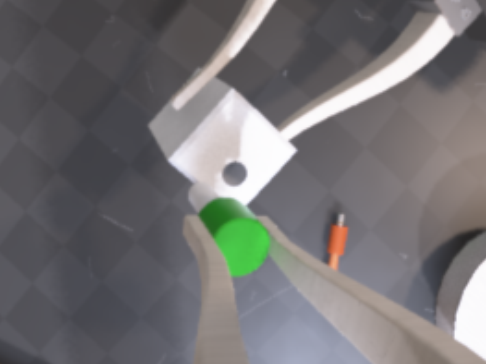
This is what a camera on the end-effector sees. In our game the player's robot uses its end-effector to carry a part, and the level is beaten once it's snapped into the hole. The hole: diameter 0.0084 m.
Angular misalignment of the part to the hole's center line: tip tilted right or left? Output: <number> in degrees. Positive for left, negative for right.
3
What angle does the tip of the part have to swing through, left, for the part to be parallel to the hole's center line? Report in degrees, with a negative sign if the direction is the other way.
-3
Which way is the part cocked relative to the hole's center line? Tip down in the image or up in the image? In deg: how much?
0 degrees
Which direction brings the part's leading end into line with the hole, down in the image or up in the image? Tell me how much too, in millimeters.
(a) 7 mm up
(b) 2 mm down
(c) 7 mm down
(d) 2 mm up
a
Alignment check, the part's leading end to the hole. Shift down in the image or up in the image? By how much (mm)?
Up, 7 mm
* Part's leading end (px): (200, 194)
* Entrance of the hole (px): (234, 174)
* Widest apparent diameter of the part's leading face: 26 px
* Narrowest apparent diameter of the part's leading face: 24 px
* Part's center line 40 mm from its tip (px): (240, 248)
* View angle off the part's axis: 25 degrees
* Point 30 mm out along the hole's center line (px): (263, 208)
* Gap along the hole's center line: 0 mm
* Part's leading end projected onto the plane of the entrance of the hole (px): (200, 193)
